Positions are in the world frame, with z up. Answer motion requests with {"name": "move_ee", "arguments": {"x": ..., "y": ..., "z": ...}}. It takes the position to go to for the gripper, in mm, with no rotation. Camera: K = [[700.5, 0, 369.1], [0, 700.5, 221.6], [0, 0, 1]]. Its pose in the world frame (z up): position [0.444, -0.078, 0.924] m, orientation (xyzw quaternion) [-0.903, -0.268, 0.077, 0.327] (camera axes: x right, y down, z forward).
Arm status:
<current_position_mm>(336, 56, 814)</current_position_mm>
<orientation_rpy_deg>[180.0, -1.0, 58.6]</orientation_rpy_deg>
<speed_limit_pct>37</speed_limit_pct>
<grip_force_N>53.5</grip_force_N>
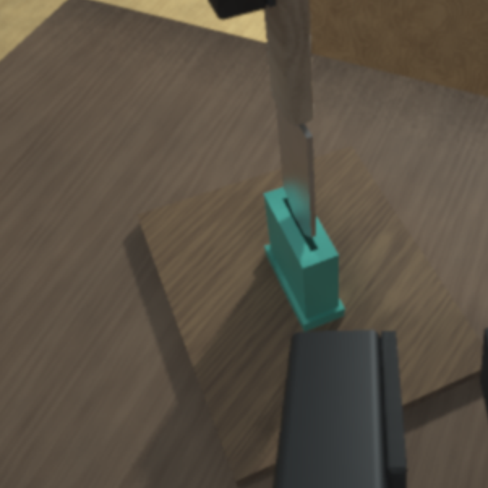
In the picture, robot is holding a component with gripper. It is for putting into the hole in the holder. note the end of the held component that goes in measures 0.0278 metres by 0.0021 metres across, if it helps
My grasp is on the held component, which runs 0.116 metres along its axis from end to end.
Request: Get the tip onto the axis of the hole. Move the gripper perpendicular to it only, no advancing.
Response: {"name": "move_ee", "arguments": {"x": 336, "y": 56, "z": 814}}
